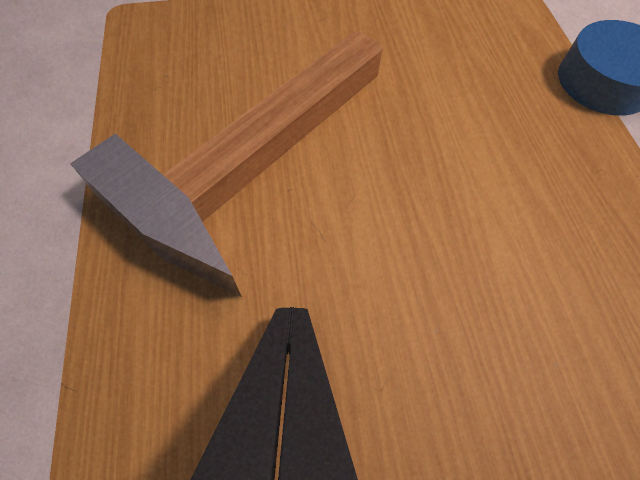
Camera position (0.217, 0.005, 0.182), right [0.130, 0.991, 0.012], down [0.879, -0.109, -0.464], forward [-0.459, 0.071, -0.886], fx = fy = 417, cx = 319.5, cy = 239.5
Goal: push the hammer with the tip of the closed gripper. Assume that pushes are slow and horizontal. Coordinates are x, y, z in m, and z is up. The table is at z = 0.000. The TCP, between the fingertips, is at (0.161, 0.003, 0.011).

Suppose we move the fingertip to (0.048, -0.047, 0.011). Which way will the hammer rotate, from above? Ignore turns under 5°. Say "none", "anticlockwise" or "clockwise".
anticlockwise

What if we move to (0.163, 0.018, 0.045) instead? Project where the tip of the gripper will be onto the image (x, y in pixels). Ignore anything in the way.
(329, 284)
